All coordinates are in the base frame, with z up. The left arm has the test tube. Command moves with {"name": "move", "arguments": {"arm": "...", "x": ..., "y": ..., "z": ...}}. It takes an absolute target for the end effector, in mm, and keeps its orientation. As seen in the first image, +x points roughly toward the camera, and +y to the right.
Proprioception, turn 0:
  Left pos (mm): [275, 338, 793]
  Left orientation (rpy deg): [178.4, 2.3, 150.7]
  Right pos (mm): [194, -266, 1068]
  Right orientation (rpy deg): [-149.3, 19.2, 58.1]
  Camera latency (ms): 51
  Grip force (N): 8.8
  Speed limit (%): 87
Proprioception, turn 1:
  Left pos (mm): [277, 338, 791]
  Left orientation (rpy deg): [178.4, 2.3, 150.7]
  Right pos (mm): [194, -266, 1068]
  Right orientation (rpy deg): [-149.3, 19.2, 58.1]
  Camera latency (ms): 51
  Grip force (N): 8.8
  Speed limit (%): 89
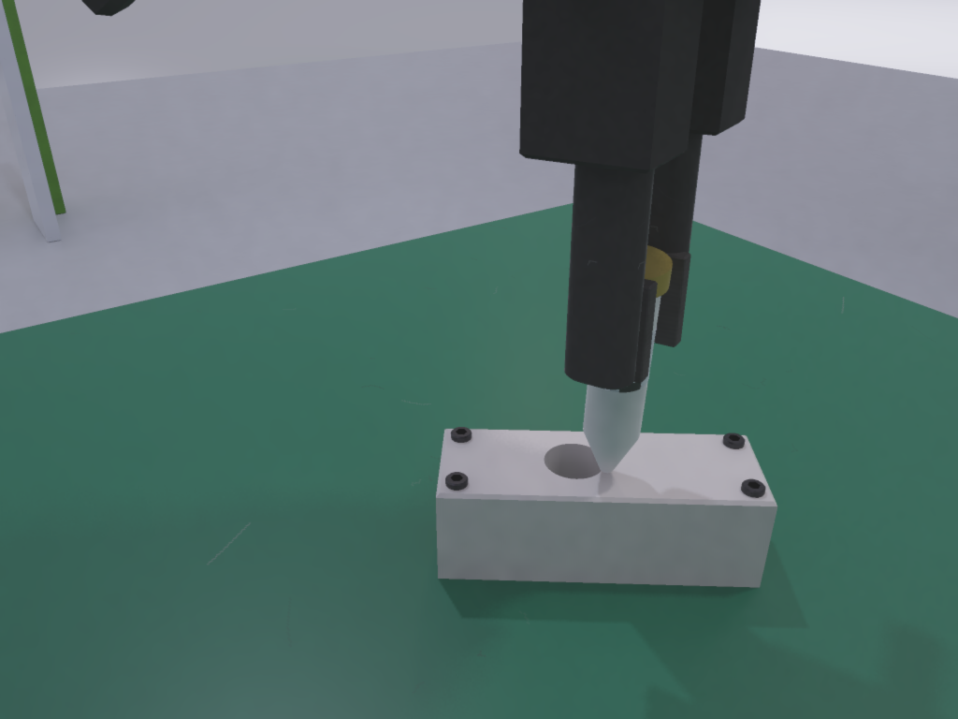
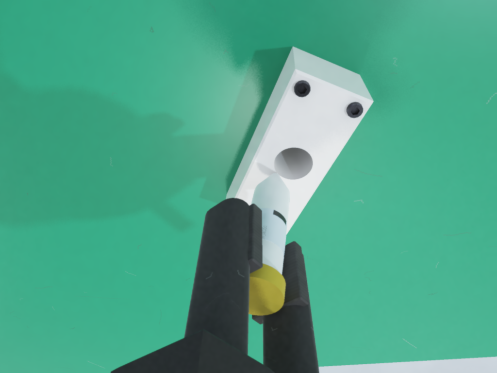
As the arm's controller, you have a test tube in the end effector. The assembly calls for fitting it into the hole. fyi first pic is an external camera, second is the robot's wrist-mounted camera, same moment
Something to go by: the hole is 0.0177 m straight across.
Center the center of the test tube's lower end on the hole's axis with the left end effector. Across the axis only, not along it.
{"name": "move", "arguments": {"arm": "left", "x": 272, "y": 329, "z": 791}}
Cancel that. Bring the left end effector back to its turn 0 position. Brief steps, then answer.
Now at [277, 338, 791]
Move by [-2, 0, 2]
x: 277 - 2 = 275
y: 338 + 0 = 338
z: 791 + 2 = 793
=> {"name": "move", "arguments": {"arm": "left", "x": 275, "y": 338, "z": 793}}
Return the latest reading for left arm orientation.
[178.4, 2.3, 150.7]
